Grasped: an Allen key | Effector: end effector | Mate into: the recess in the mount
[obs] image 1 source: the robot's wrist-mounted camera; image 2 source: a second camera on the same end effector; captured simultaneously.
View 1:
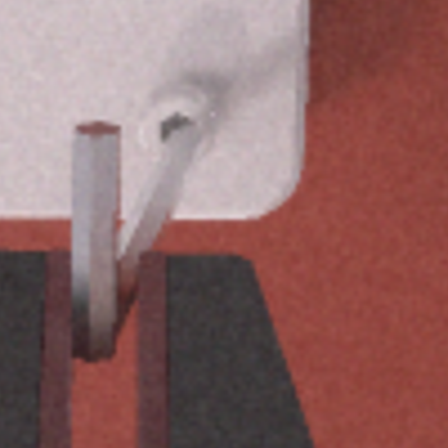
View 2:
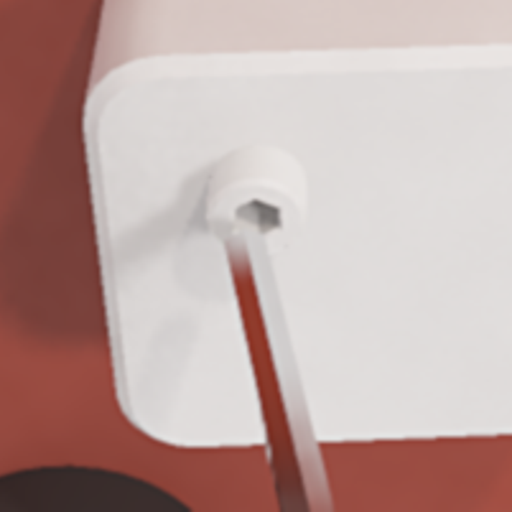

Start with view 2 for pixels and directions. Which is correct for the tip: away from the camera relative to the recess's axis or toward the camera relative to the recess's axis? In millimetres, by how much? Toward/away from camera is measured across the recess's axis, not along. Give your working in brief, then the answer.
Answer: View 2: tip at [243, 245], recess at [256, 220]
View 1: tip at [188, 140], recess at [178, 131]
Let g be the gap along the axis, d the offset away from view 2's camera, and s the offset to the right in view 2
s ≈ -0.8 mm
In view 2 it looks 1.8 mm out along the axis: 0.66 g + 0.76 d = 1.8
In view 1 it looks 0.9 mm out along the axis: 0.32 g - 0.93 d - 0.19 s = 0.9
Solving: g = 2.6 mm, d = 0.1 mm
Answer: away, 0.1 mm

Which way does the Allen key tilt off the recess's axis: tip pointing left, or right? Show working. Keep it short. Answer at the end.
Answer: Tip at [243, 245]
20 mm back along its center line: [294, 456]
If it were straight, that would be at [233, 462]
The difference has a component of 60.0 px right
At about 16.0 px/mm, that's 60.0 / 16.0 = 3.8 mm
Its rear end leans asin(3.8 / 20) = 11° that way, so its tip points left
Answer: left
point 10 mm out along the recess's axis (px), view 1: [182, 166]
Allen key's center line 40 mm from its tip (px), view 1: [105, 308]
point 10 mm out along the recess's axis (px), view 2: [252, 317]
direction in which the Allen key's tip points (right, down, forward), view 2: [-0.24, -0.50, 0.83]
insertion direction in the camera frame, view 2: [-0.05, -0.51, 0.86]
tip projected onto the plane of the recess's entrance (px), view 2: [245, 221]
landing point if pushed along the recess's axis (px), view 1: [187, 131]
